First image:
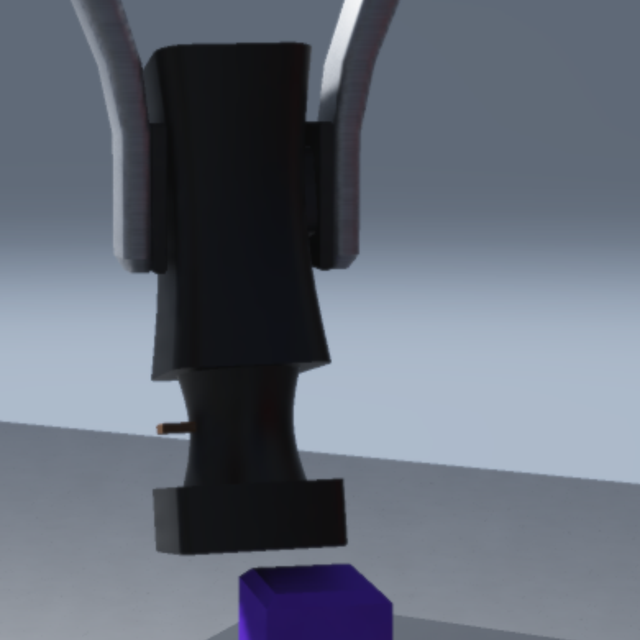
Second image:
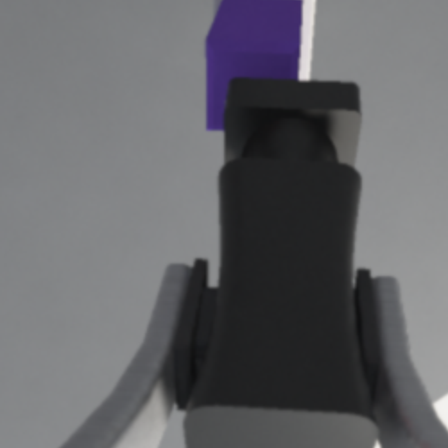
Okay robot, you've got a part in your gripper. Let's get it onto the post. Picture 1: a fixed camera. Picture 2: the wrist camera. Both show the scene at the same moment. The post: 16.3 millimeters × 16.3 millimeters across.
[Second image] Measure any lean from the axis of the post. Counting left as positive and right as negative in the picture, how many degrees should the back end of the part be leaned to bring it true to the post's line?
2°

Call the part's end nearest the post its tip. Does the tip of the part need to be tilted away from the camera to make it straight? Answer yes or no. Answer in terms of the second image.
yes

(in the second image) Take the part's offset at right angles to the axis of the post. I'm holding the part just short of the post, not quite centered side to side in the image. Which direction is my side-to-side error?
Rightward.

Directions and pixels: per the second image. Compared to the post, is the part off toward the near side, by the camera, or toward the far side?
Toward the far side, 5.8 mm.

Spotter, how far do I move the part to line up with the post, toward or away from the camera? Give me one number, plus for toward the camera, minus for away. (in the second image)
+5.8 mm

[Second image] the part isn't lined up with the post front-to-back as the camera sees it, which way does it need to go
forward, toward the camera
